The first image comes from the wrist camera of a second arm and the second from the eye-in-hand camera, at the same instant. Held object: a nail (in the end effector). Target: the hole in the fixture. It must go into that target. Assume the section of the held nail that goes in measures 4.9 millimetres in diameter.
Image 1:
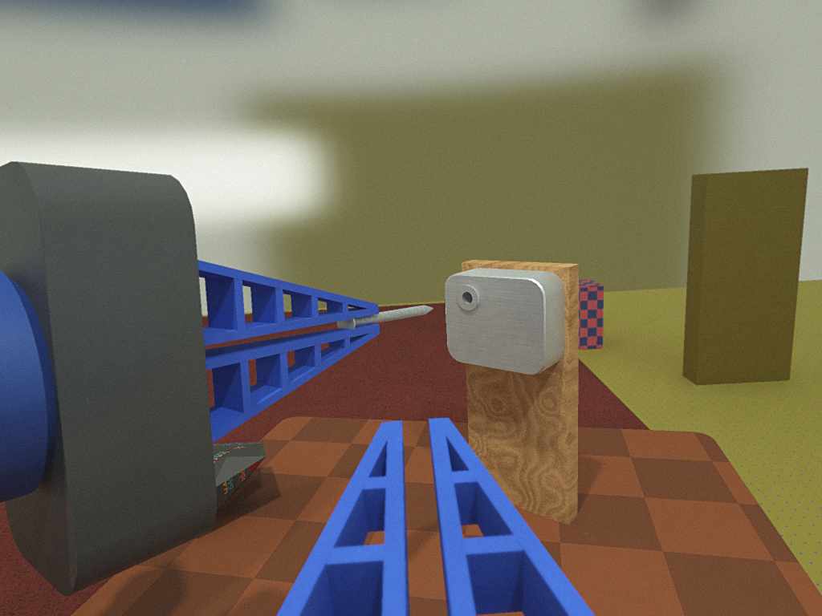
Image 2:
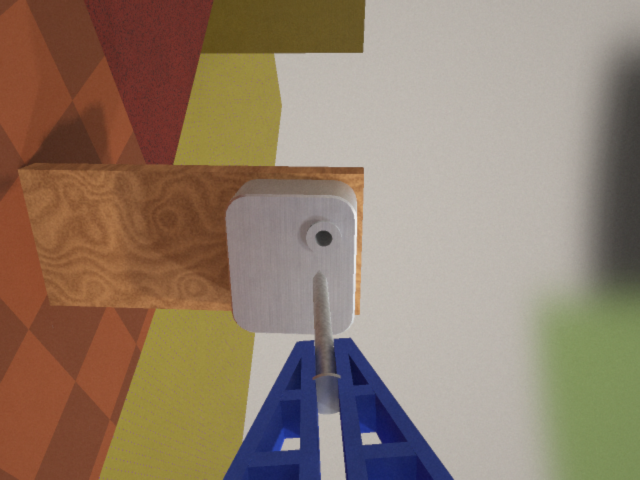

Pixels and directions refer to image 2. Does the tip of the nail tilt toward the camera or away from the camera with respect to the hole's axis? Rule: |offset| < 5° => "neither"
neither
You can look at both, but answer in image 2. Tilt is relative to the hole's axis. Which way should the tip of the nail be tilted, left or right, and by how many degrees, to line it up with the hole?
Right, 5 degrees
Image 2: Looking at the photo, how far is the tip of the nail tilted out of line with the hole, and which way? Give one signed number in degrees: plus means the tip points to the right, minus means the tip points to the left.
-5°
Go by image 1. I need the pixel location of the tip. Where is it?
(432, 308)
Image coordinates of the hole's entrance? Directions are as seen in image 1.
(467, 298)
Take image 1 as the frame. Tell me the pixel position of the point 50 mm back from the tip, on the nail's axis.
(368, 319)
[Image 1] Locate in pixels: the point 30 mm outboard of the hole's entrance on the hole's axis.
(436, 308)
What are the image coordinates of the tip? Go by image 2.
(319, 271)
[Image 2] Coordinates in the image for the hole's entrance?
(323, 238)
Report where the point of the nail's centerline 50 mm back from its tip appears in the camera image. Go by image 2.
(324, 355)
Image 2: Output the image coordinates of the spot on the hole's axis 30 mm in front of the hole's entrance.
(318, 269)
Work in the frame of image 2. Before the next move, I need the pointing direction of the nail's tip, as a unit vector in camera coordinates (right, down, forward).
[-0.03, -0.37, 0.93]
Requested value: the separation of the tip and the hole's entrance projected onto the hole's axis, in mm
32.9 mm
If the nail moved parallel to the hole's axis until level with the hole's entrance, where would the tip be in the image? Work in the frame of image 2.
(324, 237)
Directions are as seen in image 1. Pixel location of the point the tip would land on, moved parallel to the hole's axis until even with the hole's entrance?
(466, 297)
